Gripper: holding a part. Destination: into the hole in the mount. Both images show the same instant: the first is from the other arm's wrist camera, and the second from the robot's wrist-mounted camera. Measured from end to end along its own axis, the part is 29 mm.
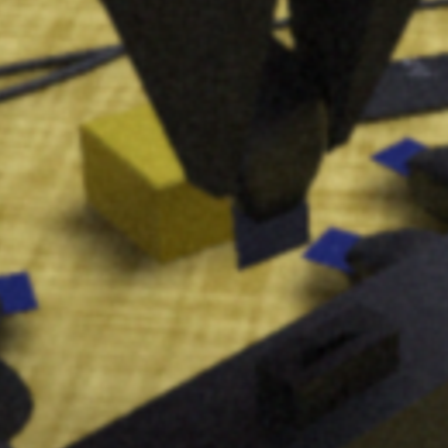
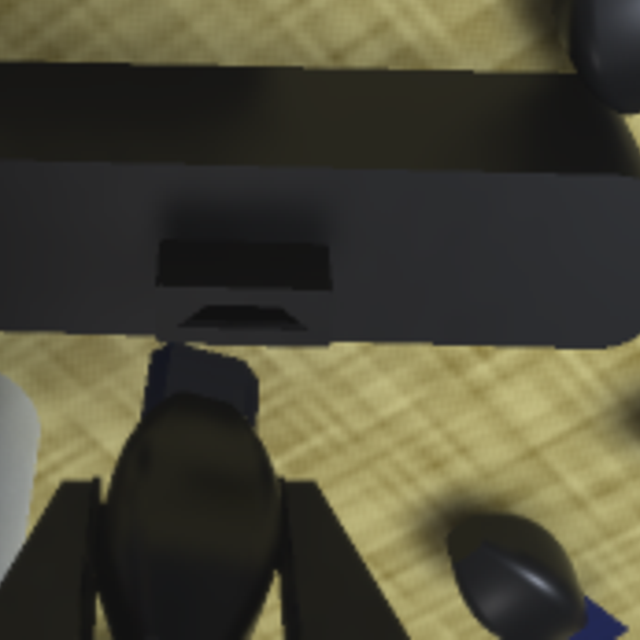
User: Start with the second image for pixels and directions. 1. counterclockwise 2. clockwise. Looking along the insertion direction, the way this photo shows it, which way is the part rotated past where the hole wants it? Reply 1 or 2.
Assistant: 2
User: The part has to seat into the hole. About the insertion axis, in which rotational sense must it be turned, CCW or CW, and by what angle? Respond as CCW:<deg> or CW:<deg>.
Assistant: CCW:12.7
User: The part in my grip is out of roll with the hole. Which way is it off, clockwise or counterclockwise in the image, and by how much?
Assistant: Clockwise, by 12.7°.
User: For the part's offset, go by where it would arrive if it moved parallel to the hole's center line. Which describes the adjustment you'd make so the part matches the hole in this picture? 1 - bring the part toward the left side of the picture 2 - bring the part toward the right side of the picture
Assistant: 2
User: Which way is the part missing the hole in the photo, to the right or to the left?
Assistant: It's missing it to the left.
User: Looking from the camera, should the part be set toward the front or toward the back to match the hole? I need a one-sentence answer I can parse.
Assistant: It should be set toward the back.
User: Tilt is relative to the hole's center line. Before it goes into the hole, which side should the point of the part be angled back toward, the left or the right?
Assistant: It should be angled back toward the left.
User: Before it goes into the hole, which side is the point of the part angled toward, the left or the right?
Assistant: It's angled toward the right.
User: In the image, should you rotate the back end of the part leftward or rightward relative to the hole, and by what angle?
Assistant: Rightward, 3.5°
